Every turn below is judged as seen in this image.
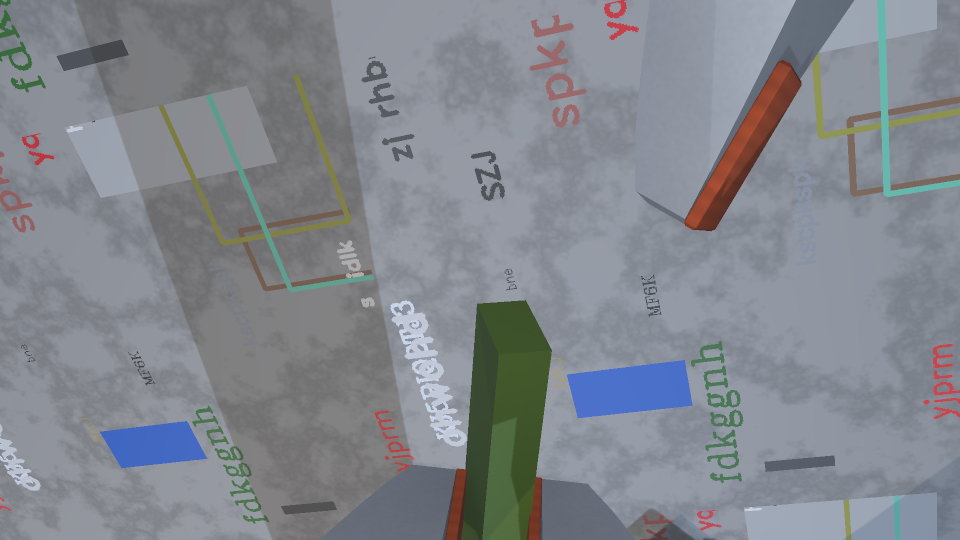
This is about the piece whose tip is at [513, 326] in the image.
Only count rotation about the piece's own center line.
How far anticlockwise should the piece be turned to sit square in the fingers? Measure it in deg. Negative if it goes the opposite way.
-18

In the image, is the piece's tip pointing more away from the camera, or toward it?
toward

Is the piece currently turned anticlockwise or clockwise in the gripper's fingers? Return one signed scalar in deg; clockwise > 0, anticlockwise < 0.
-18
